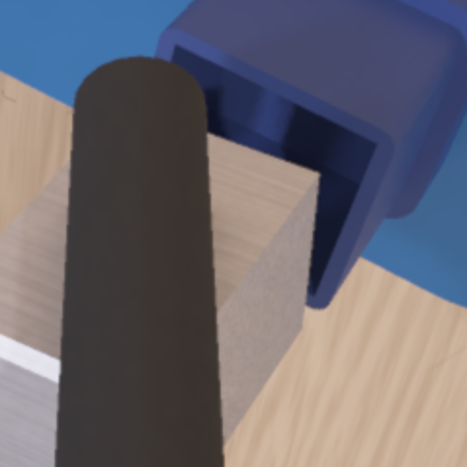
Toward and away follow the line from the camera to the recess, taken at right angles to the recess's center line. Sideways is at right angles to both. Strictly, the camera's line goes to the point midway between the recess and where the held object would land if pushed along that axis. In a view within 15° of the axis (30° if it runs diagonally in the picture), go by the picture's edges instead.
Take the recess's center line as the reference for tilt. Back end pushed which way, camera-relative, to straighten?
Toward the camera.

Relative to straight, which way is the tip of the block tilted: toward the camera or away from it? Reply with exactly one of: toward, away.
toward

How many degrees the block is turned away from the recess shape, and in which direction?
10.6° counterclockwise

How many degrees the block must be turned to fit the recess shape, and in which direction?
10.6° clockwise
